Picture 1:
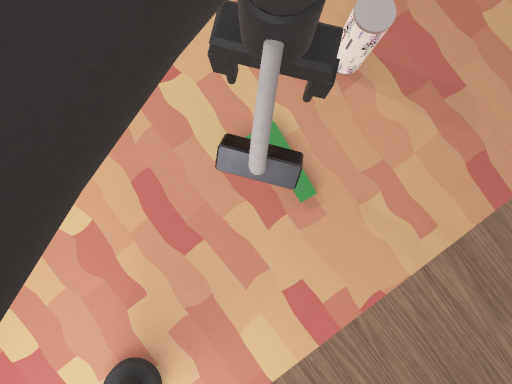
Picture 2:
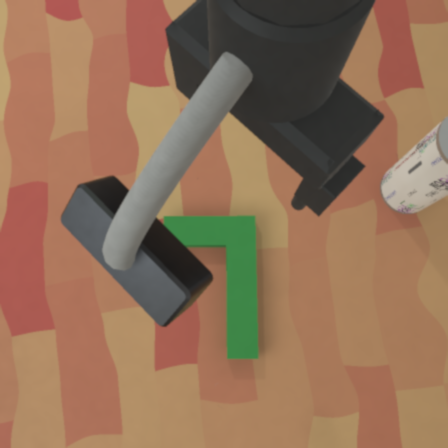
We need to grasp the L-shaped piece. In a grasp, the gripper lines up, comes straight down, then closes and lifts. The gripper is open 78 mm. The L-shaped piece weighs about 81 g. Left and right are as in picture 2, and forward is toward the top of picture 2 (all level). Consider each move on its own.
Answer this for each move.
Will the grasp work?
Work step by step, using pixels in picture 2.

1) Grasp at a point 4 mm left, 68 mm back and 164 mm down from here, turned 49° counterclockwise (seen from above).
Open fingertips: [201, 281] and [279, 274]
Their height above the table: 4 mm
Way in: clear.
The fingers overlap it by 11 mm from their tips.
Width at the pads: 30 mm
Once gripped, the pads press on it about 5° from head-on.
Weight: about 81 g
Center of mass: [226, 268], 17 mm horizontally from the middle of where it's gripped
The pads can hold that.
Answer: Yes

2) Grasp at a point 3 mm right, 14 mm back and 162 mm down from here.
Open fingertips: [219, 199] and [275, 251]
Their height above the table: 6 mm
Way in: clear.
The fingers overlap it by 10 mm from their tips.
They meet a corner or a slope.
That's too steep for friction to hold.
Answer: No

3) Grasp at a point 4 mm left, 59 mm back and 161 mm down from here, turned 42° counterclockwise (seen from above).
Open fingertips: [201, 267] and [280, 270]
Their height above the table: 7 mm
Way in: clear.
The fingers overlap it by 8 mm from their tips.
Width at the pads: 29 mm
Once gripped, the pads press on it head-on.
Weight: about 81 g
Center of mass: [226, 268], 14 mm horizontally from the middle of where it's gripped
The pads can hold that.
Answer: Yes

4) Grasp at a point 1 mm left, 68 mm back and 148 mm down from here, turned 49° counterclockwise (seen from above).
Open fingertips: [204, 280] and [285, 273]
Their height above the table: 20 mm
Way in: clear.
Between the pads: nothing. They close 5 mm short of it.
Answer: No

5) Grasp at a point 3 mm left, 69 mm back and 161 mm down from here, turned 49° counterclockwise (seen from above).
Open fingertips: [203, 281] and [281, 275]
Their height above the table: 7 mm
Way in: clear.
The fingers overlap it by 8 mm from their tips.
Width at the pads: 30 mm
Once gripped, the pads press on it head-on.
Weight: about 81 g
Center of mass: [226, 268], 18 mm horizontally from the middle of where it's gripped
The pads can hold that.
Answer: Yes

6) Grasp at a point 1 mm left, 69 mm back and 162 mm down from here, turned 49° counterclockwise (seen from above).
Open fingertips: [204, 282] and [282, 275]
Their height above the table: 6 mm
Way in: clear.
The fingers overlap it by 10 mm from their tips.
Width at the pads: 30 mm
Once gripped, the pads press on it head-on.
Weight: about 81 g
Center of mass: [226, 268], 18 mm horizontally from the middle of where it's gripped
The pads can hold that.
Answer: Yes
